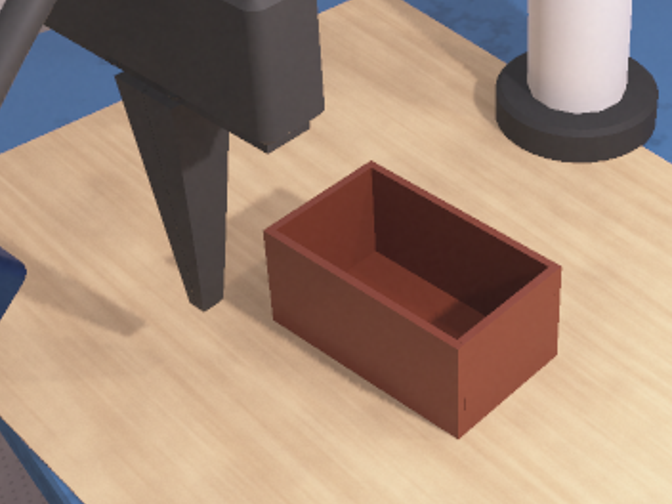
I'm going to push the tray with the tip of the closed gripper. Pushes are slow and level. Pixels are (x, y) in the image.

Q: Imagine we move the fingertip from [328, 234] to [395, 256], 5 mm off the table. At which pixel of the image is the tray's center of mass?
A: [413, 302]

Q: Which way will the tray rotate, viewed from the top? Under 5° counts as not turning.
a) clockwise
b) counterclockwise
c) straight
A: a
